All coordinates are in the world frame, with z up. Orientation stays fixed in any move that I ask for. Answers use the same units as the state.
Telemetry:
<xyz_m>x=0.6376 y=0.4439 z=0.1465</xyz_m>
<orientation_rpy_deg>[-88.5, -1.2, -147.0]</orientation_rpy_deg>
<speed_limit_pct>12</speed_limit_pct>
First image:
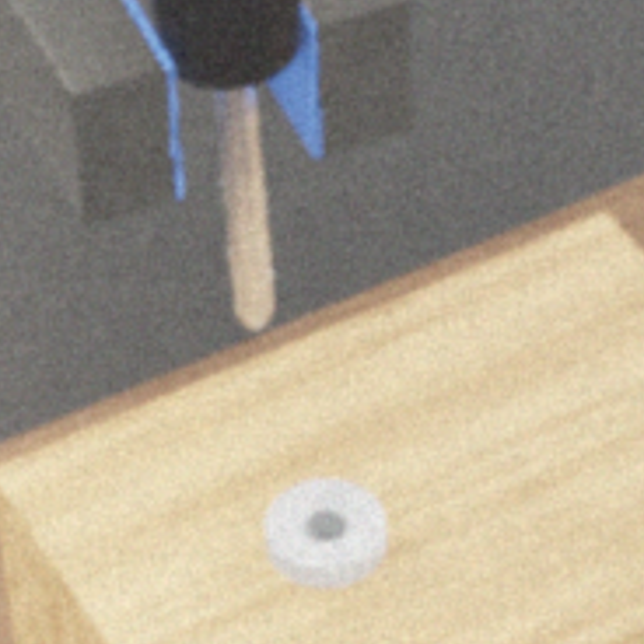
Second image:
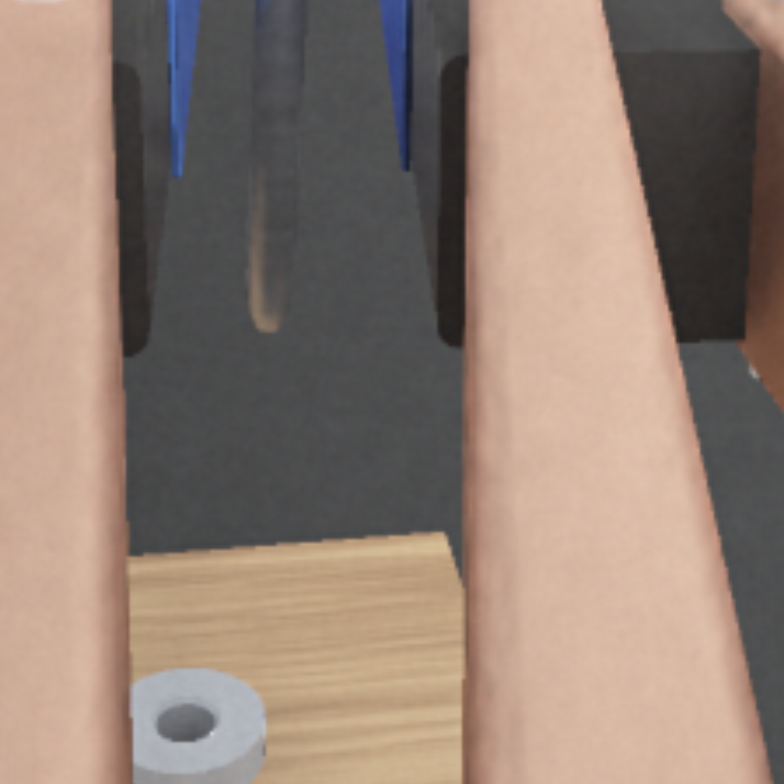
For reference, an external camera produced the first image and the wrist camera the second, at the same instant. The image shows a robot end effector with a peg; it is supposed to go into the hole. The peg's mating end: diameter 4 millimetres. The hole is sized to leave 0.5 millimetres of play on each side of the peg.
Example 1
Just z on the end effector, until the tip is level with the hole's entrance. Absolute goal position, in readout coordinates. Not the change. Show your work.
Now at x=0.6376 y=0.4439 z=0.1465
Move by x=0.0000 y=0.0000 z=-0.0359
x: 0.6376 + 0.0000 = 0.6376
y: 0.4439 + 0.0000 = 0.4439
z: 0.1465 - 0.0359 = 0.1106
So: x=0.6376 y=0.4439 z=0.1106

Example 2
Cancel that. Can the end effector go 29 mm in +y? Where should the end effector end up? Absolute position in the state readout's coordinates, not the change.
x=0.6376 y=0.4729 z=0.1465
